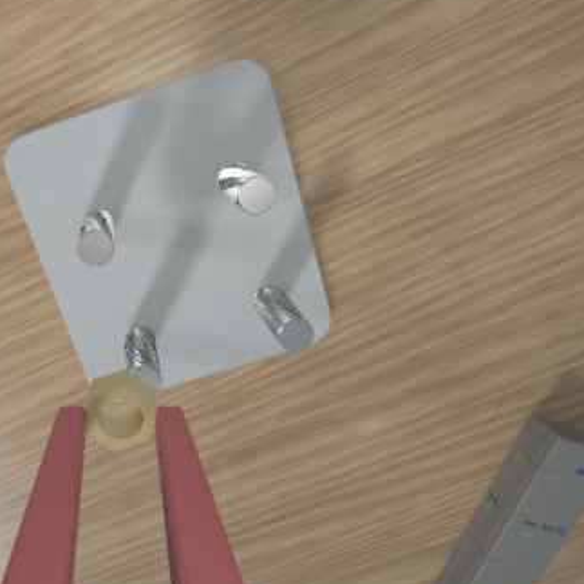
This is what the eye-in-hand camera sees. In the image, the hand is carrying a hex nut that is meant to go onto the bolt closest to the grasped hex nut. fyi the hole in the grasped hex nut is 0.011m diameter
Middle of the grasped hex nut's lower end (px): [119, 399]
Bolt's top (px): [143, 381]
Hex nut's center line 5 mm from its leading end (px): [120, 411]
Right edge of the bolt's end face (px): [161, 381]
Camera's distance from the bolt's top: 15.2 cm
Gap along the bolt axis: 9 mm
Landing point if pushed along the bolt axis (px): [119, 380]
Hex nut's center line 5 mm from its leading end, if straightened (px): [119, 410]
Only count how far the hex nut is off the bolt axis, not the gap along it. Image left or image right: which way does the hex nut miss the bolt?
Image left
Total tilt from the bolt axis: 2°
